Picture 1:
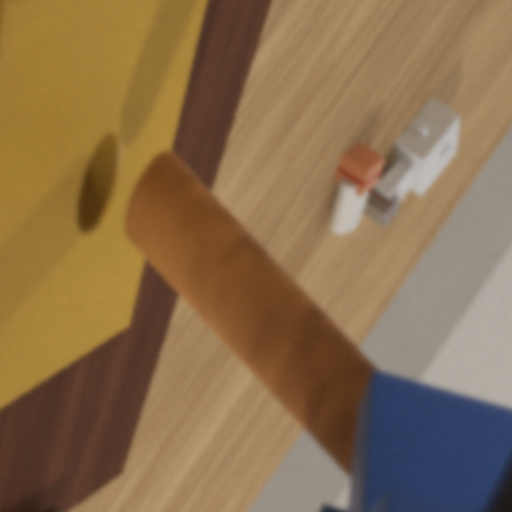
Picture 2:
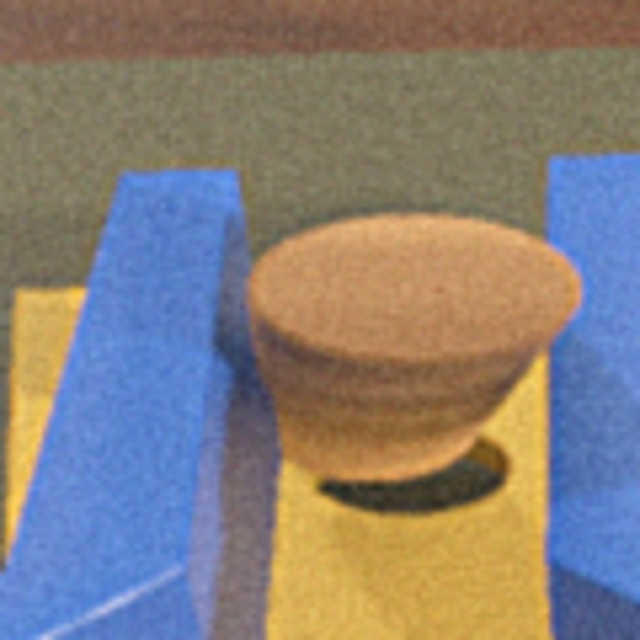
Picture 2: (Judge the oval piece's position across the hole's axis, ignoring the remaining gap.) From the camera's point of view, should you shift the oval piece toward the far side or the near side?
The near side
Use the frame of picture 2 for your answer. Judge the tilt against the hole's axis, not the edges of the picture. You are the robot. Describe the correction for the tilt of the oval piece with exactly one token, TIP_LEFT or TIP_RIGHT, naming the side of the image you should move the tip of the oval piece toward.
TIP_RIGHT
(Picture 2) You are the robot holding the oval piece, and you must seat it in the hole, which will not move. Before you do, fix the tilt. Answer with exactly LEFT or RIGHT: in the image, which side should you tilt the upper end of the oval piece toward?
LEFT
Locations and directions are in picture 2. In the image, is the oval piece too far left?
Yes
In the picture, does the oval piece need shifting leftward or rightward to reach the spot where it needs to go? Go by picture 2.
It needs shifting rightward.
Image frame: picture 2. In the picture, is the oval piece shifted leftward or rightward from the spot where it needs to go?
It's shifted leftward.
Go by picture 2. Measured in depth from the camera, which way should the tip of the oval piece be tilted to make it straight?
Toward the camera
